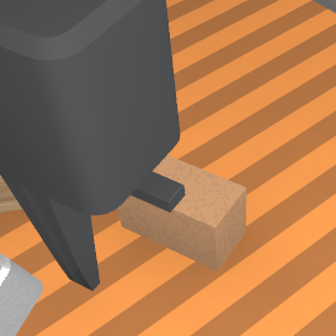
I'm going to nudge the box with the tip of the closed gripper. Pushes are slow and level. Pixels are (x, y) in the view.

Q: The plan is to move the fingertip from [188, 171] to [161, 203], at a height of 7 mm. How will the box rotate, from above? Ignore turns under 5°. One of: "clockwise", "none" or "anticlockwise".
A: anticlockwise
